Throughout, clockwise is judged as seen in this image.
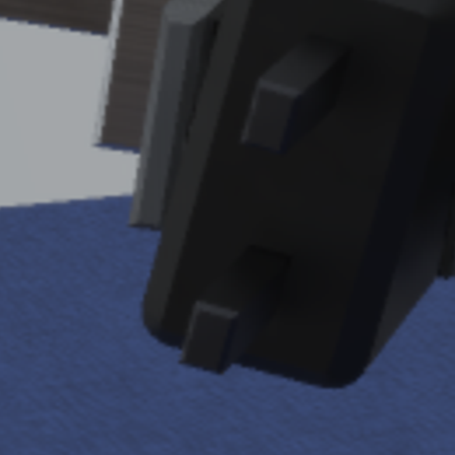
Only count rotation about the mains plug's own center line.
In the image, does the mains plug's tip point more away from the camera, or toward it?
Toward
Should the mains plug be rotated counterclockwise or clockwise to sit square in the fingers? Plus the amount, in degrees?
6 deg counterclockwise
